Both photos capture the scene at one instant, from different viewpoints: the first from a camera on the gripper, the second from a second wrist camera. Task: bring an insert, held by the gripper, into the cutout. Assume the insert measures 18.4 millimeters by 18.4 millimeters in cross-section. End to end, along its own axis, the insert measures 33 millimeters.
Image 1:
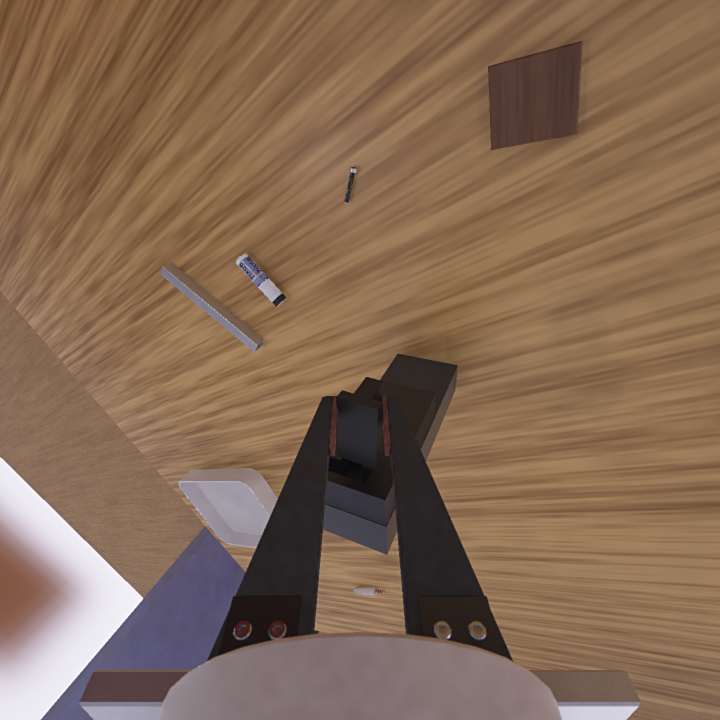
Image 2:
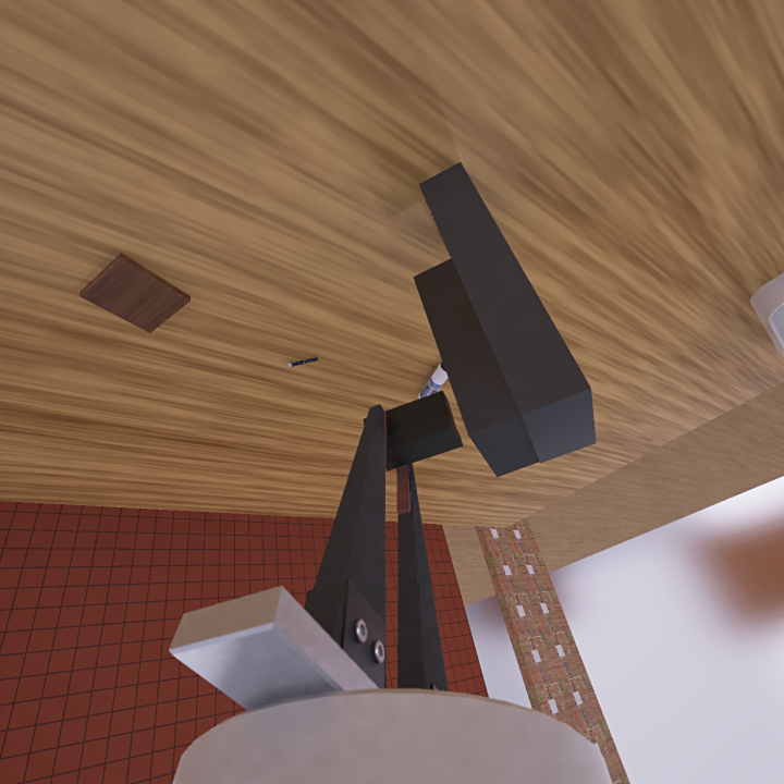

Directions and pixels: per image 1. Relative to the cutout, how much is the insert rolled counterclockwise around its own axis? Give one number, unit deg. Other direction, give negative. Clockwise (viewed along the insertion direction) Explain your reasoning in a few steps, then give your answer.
Across its tip, its midline runs from (347, 442) to (384, 455)
Matched to the cutout, that would run from (347, 443) to (384, 455)
So it's rolled about 1° clockwise
Answer: -1

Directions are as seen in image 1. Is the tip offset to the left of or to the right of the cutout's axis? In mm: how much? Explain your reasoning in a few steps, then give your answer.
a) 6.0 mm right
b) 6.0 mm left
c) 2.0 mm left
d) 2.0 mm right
Tip at (365, 449), cutout at (353, 459)
Gap along the axis ≈ 5.5 mm
Pushed straight in, it lands at (366, 457)
Its miss has a component of 12.9 px right
Scale that way ≈ 2.16 px/mm
Offset = 12.9 / 2.16 = 6.0 mm
Answer: a

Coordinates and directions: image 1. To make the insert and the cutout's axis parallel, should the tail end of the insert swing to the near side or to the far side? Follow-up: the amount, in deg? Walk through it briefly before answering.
If it were straight, the insert would be seen about 44° from end-on
It's seen about 45° from end-on
Its tail end leans 45 - 44 = 1° to the far side, so its tip points to the near side
Answer: near side, 1°

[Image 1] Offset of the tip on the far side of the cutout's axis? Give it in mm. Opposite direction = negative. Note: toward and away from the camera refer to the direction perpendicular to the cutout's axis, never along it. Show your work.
Image 1: tip at (365, 449), cutout at (353, 459)
Image 2: tip at (451, 415), cutout at (471, 422)
Let g be the gap along the axis, d the offset away from image 1's camera, and s the offset to the right in image 1
s ≈ 6.0 mm
In image 1 it looks 3.9 mm out along the axis: 0.68 g + 0.73 d - 0.02 s = 3.9
In image 2 it looks 5.8 mm out along the axis: 1.0 g - 0.08 d + 0.05 s = 5.8
Solving: g = 5.5 mm, d = 0.4 mm
Answer: 0.4

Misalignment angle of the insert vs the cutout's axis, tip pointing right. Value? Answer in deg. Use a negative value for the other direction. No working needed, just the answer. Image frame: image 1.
-3

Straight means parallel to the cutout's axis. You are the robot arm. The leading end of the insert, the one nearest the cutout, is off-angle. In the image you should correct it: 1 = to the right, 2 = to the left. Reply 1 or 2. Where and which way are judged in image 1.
1

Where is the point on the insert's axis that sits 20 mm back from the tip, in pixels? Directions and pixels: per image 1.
(366, 415)

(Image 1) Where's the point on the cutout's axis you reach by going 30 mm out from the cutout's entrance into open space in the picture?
(349, 409)

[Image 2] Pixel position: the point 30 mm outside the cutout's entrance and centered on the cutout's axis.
(399, 450)

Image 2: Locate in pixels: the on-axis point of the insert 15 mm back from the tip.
(414, 428)

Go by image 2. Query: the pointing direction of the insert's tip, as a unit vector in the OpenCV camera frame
[0.92, -0.34, -0.22]

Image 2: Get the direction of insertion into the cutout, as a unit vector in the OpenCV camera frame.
[0.89, -0.39, -0.23]

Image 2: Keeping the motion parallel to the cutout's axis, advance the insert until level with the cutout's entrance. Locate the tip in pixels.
(465, 409)

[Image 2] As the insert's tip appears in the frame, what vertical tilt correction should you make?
Tip tilted up
